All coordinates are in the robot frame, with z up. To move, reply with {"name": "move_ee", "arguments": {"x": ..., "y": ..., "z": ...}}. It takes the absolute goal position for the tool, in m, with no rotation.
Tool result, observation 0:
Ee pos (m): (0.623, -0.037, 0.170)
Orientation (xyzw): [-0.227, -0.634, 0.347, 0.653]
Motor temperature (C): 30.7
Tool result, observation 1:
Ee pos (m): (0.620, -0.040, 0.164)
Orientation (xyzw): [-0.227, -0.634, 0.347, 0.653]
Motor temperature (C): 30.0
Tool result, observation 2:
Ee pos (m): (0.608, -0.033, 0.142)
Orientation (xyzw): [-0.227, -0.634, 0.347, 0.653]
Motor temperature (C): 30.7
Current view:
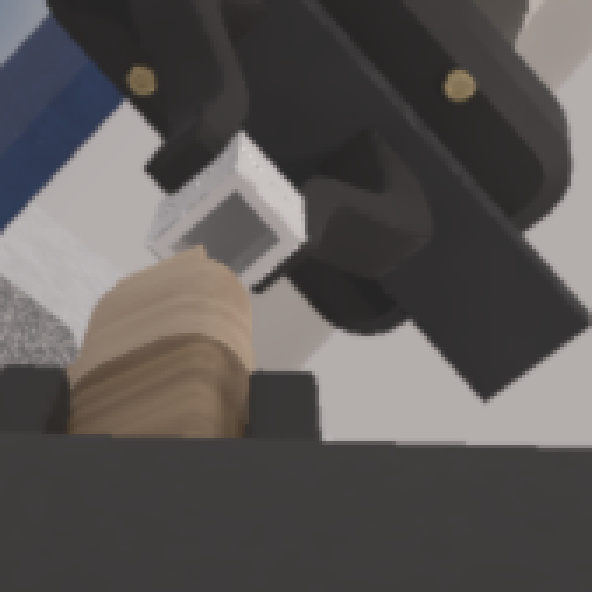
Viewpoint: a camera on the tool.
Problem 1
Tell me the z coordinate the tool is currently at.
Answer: 0.142 m
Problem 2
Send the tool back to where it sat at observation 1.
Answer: {"name": "move_ee", "arguments": {"x": 0.620, "y": -0.040, "z": 0.164}}
